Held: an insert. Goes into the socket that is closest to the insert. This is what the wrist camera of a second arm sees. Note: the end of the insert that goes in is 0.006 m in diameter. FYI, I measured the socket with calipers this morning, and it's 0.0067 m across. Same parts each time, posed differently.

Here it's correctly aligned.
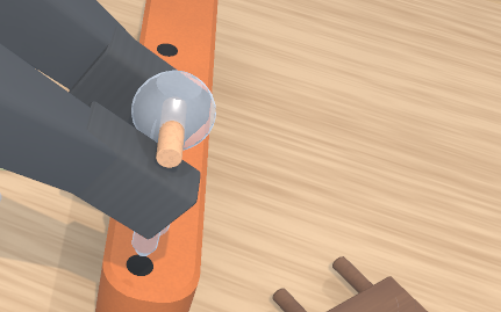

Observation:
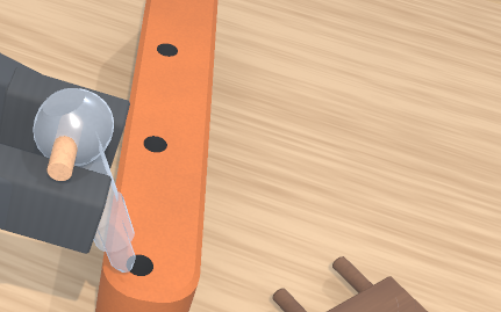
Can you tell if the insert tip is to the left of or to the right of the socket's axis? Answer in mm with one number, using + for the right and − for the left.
-3.1
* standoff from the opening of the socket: 2.1 mm

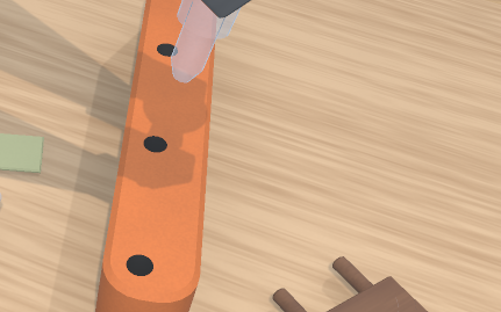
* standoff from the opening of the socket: 57.8 mm

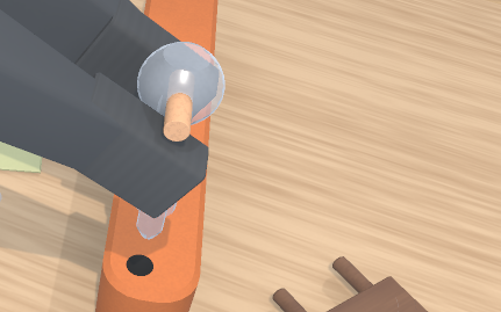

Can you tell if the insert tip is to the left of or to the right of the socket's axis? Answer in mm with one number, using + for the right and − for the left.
+0.3
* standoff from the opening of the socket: 11.7 mm

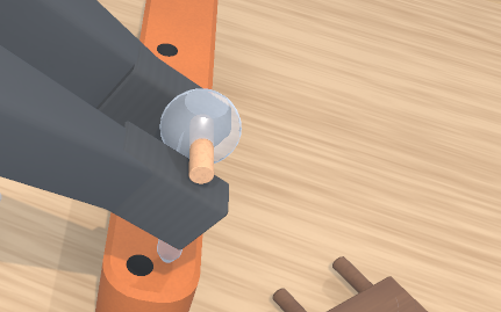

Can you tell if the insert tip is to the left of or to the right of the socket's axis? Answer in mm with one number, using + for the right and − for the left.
+6.0
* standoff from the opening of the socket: 0.2 mm

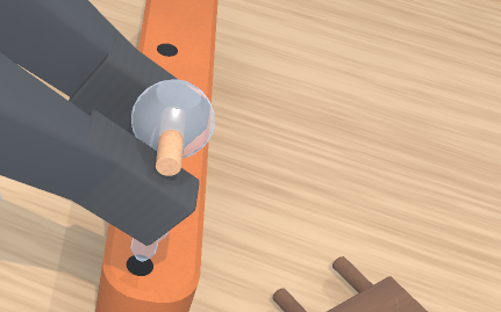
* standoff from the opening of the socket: 3.3 mm

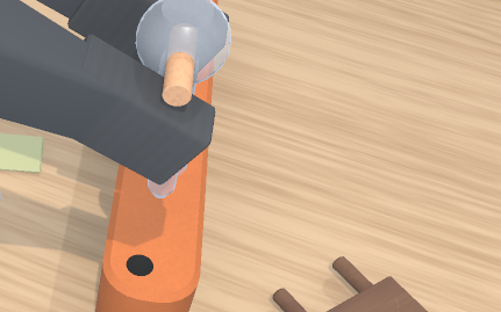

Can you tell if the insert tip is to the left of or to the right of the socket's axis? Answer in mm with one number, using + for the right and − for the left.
+0.9
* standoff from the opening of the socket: 23.4 mm

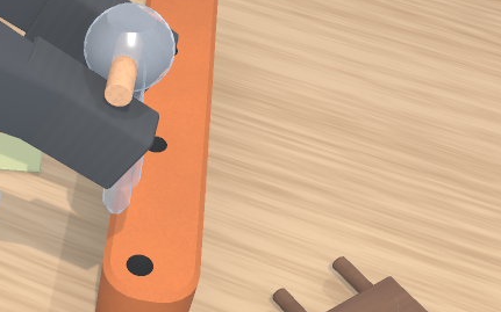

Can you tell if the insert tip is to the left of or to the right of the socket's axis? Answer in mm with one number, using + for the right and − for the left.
-8.0
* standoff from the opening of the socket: 18.2 mm
